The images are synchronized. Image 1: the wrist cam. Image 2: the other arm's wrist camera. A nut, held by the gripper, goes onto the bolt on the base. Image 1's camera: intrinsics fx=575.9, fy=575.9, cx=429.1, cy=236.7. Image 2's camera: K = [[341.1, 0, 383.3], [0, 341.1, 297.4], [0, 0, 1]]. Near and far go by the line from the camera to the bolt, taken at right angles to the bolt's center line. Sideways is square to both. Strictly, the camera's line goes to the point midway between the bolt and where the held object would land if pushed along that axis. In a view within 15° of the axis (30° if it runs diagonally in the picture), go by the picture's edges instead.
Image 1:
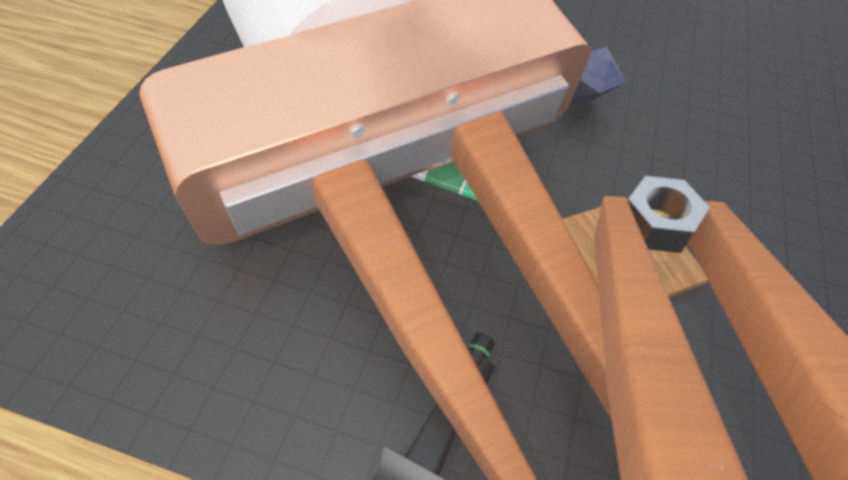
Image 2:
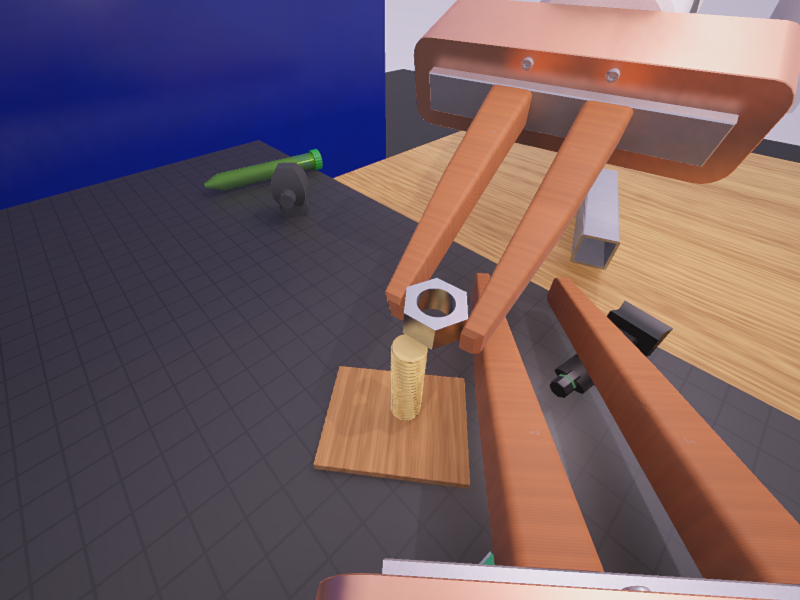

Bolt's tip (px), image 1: (655, 200)
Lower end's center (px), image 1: (656, 225)
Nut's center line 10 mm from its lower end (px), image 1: (668, 203)
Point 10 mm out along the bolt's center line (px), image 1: (668, 178)
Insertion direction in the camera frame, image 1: [-0.06, 0.58, 0.82]
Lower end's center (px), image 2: (432, 322)
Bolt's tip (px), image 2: (409, 346)
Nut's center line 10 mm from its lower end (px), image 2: (436, 302)
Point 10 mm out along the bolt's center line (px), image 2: (410, 325)
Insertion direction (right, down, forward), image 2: [0.01, 0.73, 0.69]
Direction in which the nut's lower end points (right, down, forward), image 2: [0.00, 0.68, 0.73]
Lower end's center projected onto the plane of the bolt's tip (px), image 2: (432, 326)
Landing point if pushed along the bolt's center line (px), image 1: (654, 229)
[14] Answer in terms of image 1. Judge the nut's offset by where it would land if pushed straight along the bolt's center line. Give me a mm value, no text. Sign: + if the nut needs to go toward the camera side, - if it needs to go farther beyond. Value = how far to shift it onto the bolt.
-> -11
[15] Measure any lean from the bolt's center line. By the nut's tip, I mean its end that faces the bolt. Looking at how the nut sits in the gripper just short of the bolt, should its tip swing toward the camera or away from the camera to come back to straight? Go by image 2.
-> Its tip should swing 3° toward the camera.
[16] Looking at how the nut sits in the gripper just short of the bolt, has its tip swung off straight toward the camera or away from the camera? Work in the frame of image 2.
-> Its tip has swung 3° away from the camera.
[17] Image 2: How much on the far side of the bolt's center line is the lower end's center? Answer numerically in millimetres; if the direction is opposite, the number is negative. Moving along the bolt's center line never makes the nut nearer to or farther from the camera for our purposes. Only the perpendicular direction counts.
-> 10
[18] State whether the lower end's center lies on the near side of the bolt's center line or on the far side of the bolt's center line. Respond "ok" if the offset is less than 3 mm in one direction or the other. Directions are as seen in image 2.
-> Far side
